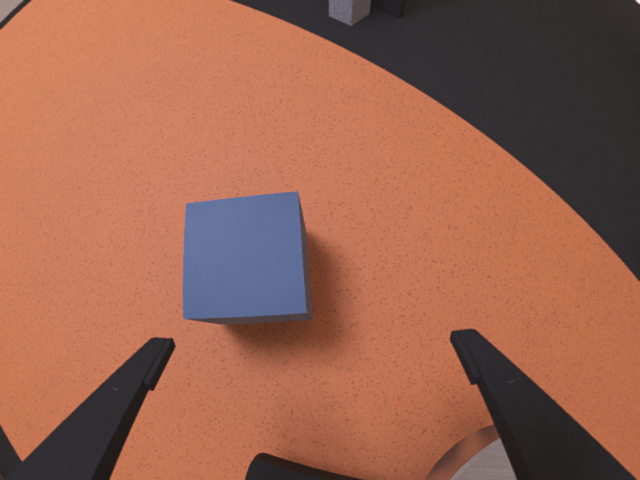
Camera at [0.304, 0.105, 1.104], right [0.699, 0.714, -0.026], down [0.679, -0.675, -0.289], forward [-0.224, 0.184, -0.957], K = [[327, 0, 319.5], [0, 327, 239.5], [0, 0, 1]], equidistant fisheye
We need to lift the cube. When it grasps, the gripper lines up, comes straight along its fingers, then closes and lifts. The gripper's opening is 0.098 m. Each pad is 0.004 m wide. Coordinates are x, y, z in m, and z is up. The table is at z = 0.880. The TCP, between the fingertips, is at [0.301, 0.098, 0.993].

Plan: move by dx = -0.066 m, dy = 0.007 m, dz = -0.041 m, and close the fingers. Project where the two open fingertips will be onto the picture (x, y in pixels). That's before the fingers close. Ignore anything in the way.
[150, 238] and [331, 230]

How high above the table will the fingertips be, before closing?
0.071 m

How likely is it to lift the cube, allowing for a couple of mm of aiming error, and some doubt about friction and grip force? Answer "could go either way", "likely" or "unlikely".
unlikely

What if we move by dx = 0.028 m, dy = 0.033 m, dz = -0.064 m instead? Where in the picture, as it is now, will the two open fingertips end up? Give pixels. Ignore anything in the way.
[306, 338] and [479, 325]

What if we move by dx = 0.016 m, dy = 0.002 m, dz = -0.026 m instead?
[228, 366] and [457, 355]
